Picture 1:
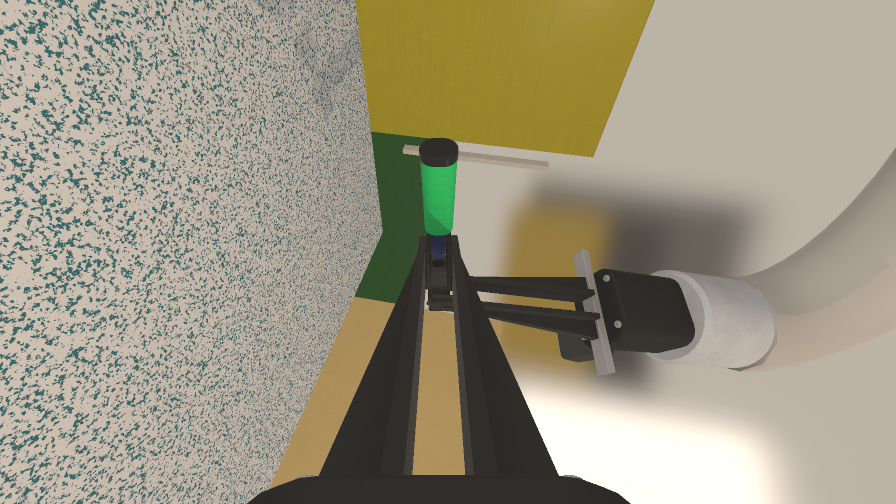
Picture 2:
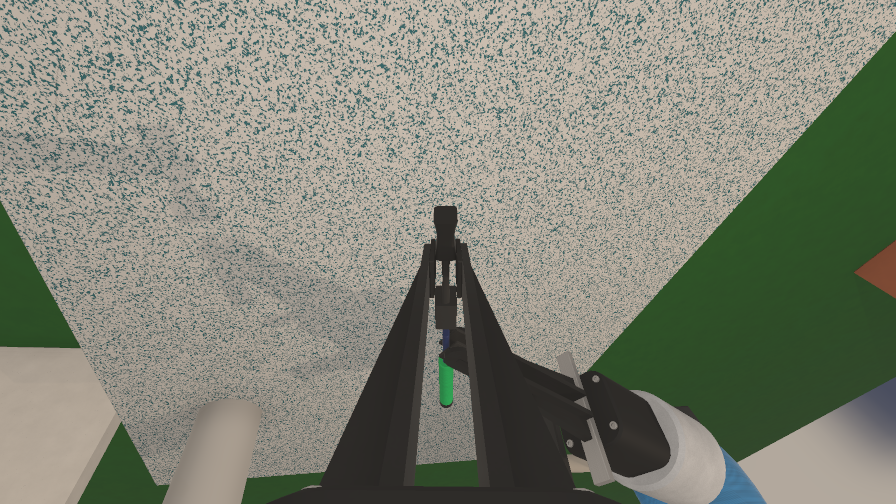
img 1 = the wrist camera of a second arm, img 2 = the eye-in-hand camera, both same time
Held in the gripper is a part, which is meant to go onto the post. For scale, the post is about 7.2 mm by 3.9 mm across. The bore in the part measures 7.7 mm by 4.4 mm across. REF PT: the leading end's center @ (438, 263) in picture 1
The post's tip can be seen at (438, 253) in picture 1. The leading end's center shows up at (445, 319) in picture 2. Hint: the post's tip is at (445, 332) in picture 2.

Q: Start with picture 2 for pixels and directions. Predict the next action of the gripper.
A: It's lined up and straight, so guide it straight on.
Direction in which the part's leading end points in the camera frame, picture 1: [0.00, -0.46, -0.89]
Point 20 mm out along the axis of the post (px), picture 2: (445, 308)
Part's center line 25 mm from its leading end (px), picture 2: (445, 286)
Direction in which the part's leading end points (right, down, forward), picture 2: [0.02, 0.78, 0.62]
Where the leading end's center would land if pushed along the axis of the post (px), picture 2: (445, 332)
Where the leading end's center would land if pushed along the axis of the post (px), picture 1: (438, 253)
